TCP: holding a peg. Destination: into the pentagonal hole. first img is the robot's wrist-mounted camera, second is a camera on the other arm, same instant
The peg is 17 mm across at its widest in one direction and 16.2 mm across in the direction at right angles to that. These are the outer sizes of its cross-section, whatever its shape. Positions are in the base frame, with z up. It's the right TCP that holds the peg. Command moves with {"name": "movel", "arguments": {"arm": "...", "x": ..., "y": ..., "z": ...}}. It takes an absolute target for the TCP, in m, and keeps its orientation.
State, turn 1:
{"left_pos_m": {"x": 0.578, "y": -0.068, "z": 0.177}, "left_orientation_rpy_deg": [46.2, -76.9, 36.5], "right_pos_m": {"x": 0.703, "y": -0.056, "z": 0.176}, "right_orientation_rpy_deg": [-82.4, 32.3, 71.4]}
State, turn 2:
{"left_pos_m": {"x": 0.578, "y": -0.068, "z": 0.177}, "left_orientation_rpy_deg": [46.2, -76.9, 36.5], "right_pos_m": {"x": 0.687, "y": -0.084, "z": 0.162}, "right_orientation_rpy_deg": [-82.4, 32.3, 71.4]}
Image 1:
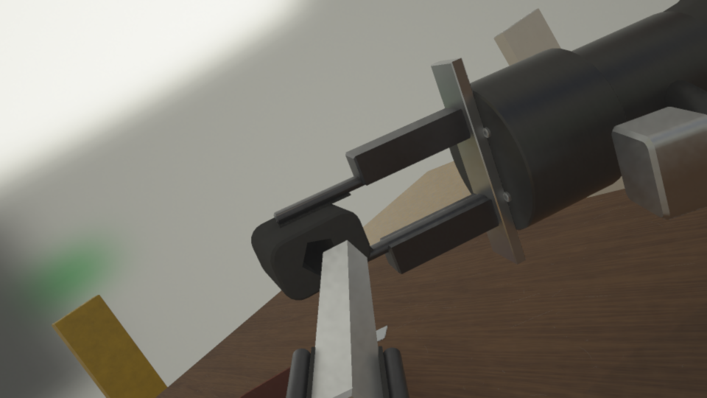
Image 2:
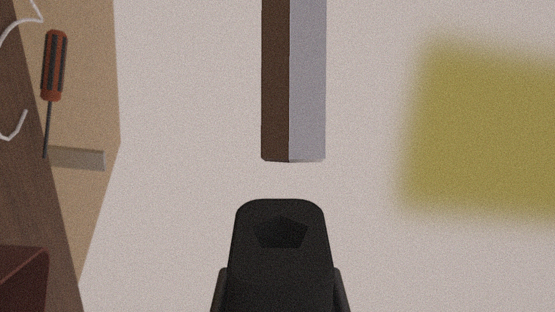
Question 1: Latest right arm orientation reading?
[-82.4, 32.3, 71.4]

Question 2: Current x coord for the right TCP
0.687

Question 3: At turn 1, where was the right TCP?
{"x": 0.703, "y": -0.056, "z": 0.176}

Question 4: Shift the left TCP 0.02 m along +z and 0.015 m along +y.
{"name": "movel", "arguments": {"arm": "left", "x": 0.578, "y": -0.053, "z": 0.197}}
